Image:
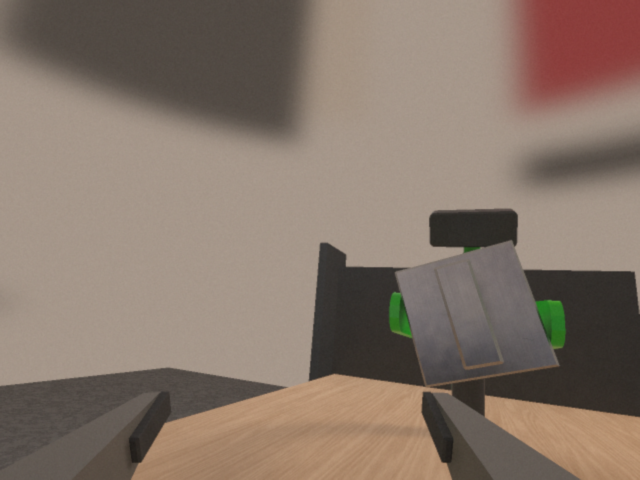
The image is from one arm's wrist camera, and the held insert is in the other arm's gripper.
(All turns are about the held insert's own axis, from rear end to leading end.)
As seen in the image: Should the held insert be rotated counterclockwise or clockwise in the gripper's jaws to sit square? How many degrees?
clockwise, 17.0 degrees
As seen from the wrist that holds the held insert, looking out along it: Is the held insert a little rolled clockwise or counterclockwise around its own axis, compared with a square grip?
clockwise
